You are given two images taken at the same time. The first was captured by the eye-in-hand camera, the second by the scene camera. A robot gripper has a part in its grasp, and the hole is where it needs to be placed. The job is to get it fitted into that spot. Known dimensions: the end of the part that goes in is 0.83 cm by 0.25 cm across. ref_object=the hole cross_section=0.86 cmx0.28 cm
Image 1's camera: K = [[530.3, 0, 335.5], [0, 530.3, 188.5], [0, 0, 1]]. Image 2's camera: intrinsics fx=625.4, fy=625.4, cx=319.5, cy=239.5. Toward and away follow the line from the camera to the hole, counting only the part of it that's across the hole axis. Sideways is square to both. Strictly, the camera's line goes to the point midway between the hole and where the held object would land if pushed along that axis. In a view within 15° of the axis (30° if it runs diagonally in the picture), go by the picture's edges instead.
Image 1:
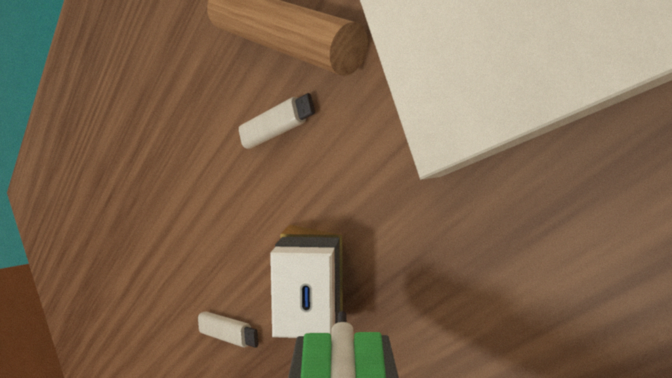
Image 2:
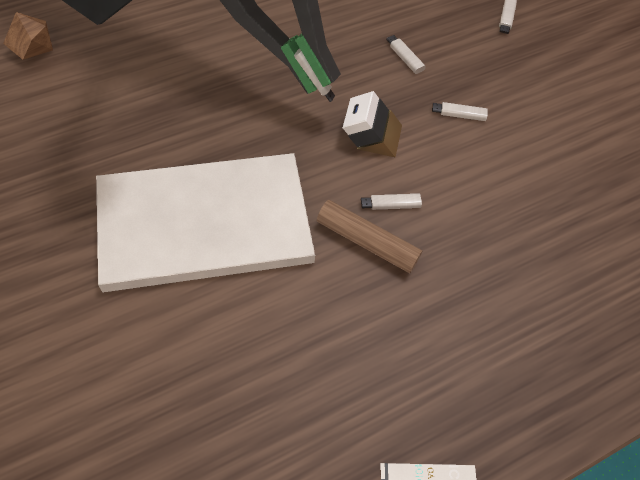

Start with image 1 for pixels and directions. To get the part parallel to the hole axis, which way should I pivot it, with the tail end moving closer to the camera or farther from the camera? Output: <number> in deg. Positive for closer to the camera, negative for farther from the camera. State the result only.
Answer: 10.4

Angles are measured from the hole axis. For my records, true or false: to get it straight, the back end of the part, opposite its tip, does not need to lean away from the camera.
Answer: True

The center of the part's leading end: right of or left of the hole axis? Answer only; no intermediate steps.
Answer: right

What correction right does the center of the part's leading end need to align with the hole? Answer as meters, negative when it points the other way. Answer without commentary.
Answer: -0.0133

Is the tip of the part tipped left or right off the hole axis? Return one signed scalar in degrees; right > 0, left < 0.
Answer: -9.0

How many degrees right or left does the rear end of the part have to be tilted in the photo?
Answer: 9.0° left.
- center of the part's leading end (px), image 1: x=342, y=322
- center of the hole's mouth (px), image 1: x=306, y=297
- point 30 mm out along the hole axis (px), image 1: x=288, y=334
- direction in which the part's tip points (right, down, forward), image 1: [0.00, -0.34, 0.94]
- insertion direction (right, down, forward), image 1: [0.10, -0.13, 0.99]
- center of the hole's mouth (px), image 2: x=355, y=108
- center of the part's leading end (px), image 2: x=332, y=98
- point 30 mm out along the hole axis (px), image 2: x=333, y=80
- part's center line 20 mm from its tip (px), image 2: x=316, y=76
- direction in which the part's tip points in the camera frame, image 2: [0.57, 0.68, 0.47]
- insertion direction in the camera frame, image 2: [0.56, 0.52, 0.65]
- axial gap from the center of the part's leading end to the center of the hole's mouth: 0.0125 m
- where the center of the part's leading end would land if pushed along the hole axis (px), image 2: x=341, y=110
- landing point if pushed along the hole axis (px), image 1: x=345, y=308

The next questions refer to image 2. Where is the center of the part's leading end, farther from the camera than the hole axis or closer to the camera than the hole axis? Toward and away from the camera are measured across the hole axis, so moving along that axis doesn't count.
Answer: farther

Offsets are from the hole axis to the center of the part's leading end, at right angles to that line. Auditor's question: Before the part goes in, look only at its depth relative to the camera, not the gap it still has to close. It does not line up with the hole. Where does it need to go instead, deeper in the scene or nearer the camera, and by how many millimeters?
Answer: Nearer the camera, 10.4 mm
